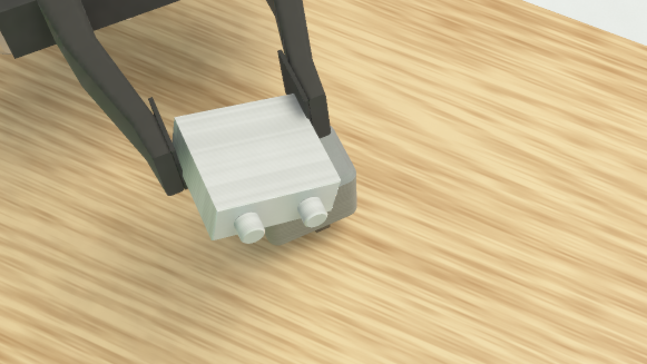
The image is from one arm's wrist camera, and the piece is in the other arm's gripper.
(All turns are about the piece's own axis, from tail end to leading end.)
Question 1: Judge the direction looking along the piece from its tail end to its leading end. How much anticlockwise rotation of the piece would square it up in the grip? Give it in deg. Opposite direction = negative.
-16
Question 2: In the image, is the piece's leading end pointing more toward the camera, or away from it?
Toward
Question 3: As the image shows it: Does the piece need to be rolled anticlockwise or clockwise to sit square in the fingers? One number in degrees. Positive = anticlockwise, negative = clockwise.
16
